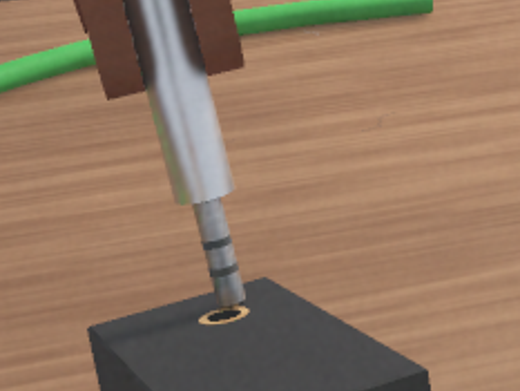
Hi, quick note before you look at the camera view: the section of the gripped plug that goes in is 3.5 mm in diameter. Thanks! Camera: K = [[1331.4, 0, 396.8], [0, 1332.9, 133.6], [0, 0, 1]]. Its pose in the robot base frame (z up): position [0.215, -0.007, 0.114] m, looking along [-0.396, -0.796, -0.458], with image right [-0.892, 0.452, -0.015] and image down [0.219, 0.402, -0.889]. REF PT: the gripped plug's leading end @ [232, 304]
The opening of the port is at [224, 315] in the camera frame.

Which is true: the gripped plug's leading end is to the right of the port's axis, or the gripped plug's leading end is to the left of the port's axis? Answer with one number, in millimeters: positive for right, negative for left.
+1.2

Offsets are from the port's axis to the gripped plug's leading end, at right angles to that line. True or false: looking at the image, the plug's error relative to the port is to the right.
True

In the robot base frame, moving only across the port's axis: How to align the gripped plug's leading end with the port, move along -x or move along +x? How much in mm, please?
+x, 2.0 mm

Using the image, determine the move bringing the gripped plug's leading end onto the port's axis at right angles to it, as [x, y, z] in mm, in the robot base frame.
[2.0, 2.5, 0.9]

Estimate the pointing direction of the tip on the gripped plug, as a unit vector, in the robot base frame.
[-0.06, 0.32, -0.95]

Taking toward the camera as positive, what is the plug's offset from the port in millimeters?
-3.1 mm

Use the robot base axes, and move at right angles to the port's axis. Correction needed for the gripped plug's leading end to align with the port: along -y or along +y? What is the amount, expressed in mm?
+y, 2.5 mm

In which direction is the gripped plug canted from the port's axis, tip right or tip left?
right
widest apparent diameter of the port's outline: 35 px
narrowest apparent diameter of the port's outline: 10 px
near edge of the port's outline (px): [225, 320]
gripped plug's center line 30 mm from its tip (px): [171, 64]
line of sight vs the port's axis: 73.5 degrees
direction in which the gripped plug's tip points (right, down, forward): [0.21, 0.96, 0.20]
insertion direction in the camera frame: [0.16, 0.97, 0.18]

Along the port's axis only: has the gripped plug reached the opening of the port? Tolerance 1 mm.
yes
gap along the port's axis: 0.2 mm
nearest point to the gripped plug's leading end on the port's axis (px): [223, 314]
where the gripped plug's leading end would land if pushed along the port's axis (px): [232, 306]
